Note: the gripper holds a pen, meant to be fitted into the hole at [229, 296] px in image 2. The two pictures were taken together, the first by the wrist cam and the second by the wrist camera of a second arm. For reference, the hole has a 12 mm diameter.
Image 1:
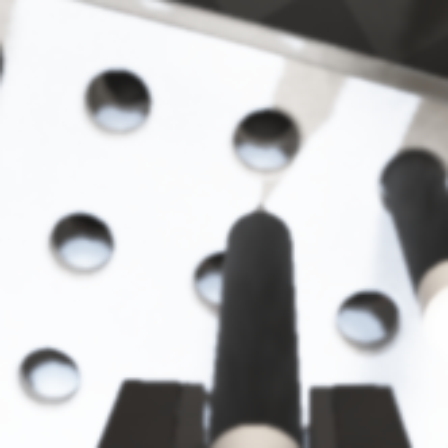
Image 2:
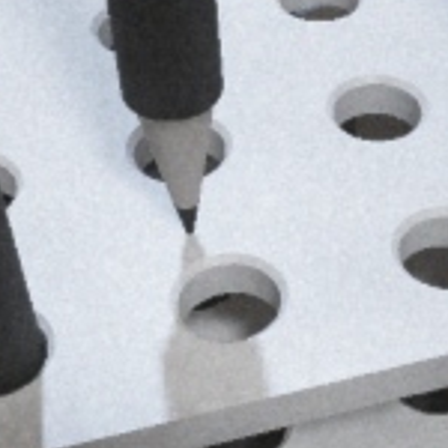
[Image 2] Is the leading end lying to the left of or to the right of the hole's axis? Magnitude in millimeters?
Left, 3.7 mm
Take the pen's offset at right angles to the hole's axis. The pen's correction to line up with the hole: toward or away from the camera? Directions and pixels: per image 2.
Toward
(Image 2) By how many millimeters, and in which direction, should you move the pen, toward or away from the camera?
10.8 mm toward the camera
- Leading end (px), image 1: (260, 206)
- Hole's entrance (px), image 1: (266, 143)
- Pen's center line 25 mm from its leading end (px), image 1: (259, 248)
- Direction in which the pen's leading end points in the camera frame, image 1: [0.00, -0.39, 0.92]
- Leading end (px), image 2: (189, 231)
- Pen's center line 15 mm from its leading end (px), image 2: (178, 137)
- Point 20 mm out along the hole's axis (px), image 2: (217, 167)
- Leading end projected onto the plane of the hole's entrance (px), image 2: (190, 232)
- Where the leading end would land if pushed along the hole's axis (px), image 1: (260, 206)
